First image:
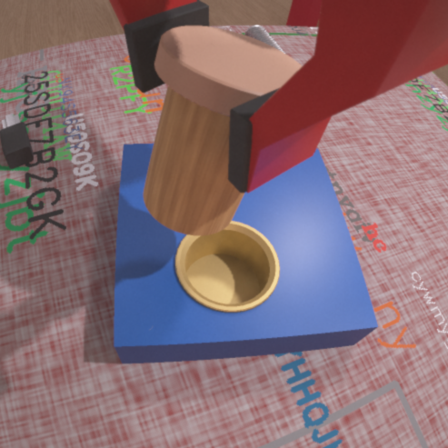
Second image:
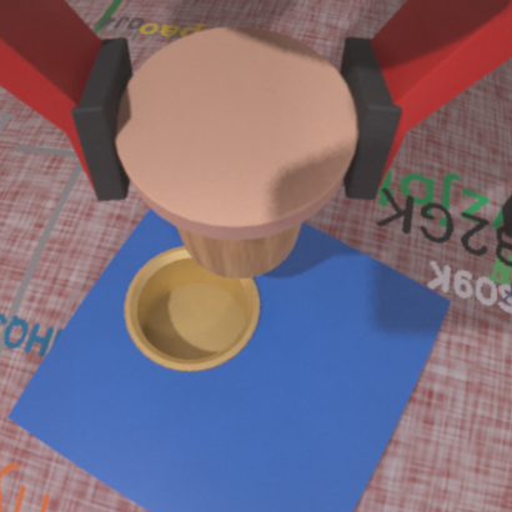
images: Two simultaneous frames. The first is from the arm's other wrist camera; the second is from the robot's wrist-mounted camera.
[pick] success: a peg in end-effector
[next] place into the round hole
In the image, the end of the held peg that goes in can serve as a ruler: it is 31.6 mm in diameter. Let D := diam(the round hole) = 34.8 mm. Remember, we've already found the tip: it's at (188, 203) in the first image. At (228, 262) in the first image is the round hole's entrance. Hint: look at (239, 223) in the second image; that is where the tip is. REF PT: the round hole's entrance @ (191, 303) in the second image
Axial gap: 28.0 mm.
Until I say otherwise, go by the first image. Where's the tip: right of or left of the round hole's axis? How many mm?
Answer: Left, 18.4 mm

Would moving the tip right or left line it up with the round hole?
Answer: Right

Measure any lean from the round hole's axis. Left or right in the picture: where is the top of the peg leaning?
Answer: Right

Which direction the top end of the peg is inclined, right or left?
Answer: It is inclined to the right.

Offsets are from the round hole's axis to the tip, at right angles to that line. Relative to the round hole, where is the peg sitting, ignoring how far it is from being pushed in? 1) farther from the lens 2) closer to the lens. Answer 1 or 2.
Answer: 1

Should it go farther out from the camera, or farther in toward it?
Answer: Farther in toward the camera, 2.8 mm.

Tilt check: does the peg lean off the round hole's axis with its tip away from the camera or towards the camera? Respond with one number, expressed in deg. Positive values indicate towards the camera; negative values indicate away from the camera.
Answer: 8

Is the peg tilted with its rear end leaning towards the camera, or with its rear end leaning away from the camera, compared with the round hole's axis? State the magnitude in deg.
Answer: Away, 8 degrees
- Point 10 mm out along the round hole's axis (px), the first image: (232, 248)
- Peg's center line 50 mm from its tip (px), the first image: (235, 72)
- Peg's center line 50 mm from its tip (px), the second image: (236, 127)
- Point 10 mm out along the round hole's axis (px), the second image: (188, 290)
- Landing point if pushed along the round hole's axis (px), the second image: (239, 270)
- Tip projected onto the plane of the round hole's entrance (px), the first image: (184, 248)

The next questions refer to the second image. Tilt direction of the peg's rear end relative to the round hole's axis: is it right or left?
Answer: Left

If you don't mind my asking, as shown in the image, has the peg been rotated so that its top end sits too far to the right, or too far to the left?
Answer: Its top end sits 2° too far to the left.

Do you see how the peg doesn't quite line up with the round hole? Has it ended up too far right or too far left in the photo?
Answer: It's ended up too far right.

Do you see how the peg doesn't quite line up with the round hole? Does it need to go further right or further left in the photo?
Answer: It needs to go further left.
